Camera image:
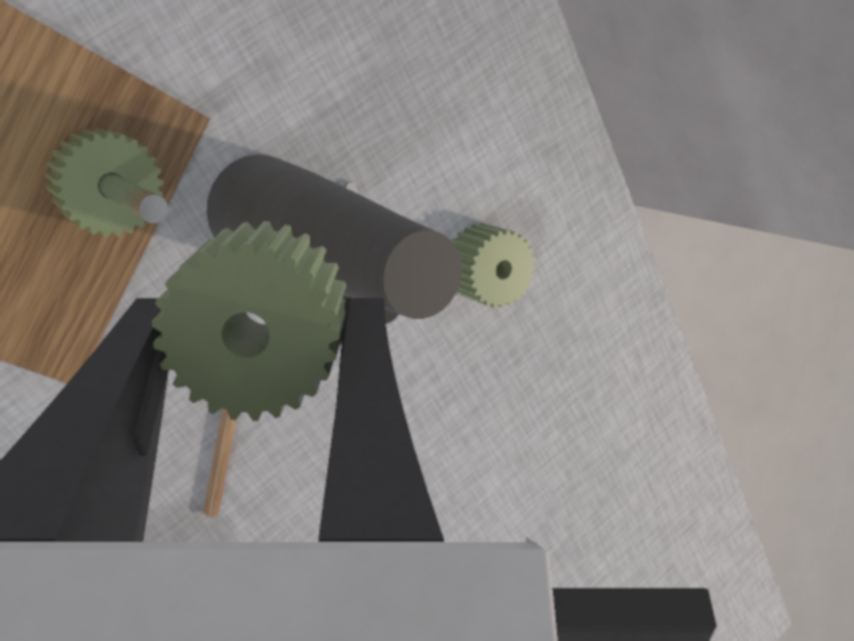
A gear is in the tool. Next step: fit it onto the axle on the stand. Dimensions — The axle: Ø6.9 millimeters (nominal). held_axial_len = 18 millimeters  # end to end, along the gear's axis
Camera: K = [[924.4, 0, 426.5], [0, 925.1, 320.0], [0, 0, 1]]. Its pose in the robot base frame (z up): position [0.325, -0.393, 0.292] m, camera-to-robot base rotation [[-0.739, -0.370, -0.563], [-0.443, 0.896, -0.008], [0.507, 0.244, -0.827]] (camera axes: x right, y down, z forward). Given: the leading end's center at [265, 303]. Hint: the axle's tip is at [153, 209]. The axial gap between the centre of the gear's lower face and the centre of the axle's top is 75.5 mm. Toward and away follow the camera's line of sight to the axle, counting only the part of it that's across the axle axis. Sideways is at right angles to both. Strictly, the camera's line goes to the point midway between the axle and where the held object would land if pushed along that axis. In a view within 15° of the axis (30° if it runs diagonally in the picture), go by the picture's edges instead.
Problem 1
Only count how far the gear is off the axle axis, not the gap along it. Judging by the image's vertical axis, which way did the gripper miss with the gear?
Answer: Down

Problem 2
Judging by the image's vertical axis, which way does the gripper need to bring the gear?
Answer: Up
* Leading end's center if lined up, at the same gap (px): [267, 271]

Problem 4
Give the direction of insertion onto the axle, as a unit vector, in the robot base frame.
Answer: [0.00, 0.00, -1.00]

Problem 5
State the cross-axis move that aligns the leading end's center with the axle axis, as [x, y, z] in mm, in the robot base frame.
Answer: [2.3, -5.3, 0.0]

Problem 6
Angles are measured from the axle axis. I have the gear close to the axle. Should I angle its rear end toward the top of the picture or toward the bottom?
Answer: Top

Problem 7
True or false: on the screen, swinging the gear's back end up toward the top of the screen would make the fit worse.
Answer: False

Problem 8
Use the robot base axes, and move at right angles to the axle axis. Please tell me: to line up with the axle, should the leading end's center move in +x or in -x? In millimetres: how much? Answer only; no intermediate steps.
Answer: +x, 2.3 mm

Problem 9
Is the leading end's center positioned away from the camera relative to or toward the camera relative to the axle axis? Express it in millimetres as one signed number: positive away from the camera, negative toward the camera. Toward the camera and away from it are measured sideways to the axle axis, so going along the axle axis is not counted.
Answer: 2.8
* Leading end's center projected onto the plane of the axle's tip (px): [152, 232]

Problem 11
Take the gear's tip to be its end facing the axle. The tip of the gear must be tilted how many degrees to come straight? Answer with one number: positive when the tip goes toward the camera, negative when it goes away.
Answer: +25°
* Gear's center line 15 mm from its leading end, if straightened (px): [298, 324]
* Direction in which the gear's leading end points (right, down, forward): [0.00, -0.29, 0.96]
